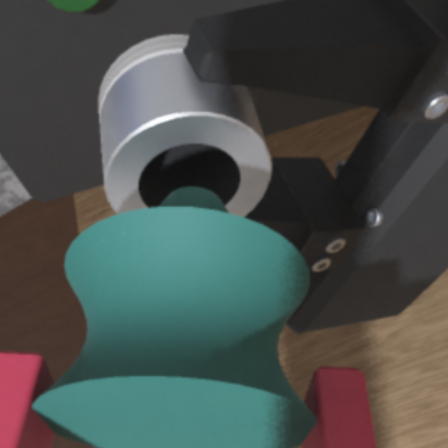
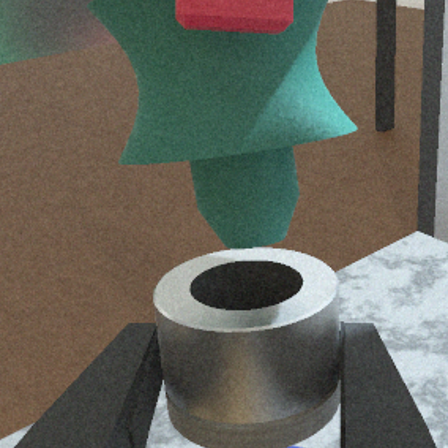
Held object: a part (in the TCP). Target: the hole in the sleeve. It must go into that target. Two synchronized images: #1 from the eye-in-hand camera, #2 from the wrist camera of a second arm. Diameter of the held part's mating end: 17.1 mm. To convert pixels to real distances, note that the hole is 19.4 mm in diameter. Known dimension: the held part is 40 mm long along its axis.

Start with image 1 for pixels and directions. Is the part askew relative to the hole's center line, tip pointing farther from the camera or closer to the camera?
Closer
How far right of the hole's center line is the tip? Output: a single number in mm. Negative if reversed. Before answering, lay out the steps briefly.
Tip at (194, 206), hole at (190, 184)
Gap along the axis ≈ 7.5 mm
Pushed straight in, it lands at (188, 176)
Its miss has a component of 0.2 px left
Scale that way ≈ 5.35 px/mm
Offset = 0.2 / 5.35 = 0.0 mm
So: 0.0
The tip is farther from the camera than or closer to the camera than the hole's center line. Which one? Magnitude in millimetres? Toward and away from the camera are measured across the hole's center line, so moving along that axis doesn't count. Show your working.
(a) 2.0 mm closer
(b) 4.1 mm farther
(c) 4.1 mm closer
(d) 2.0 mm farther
Image 1: tip at (194, 206), hole at (190, 184)
Image 2: tip at (255, 241), hole at (246, 283)
Let g be the gap along the axis, d the offset away from image 1's camera, and s the offset to the right in image 1
s ≈ 0.0 mm
In image 1 it looks 3.8 mm out along the axis: 0.7 g + 0.71 d = 3.8
In image 2 it looks 7.0 mm out along the axis: 0.9 g - 0.12 d - 0.42 s = 7.0
Solving: g = 7.5 mm, d = -2.0 mm
So: a
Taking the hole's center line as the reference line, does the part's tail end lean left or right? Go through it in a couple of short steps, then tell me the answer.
Tip at (194, 206)
30 mm back along its center line: (182, 362)
If it were straight, that would be at (223, 355)
The difference has a component of 42.5 px left
At about 6.77 px/mm, that's 42.5 / 6.77 = 6.3 mm
Its tail end leans asin(6.3 / 30) = 12° that way, so its tip points right
So: Left
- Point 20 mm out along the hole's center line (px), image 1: (206, 268)
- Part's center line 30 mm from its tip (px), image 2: (226, 58)
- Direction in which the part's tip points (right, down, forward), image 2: [0.13, 0.96, 0.23]
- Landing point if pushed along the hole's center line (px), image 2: (258, 281)
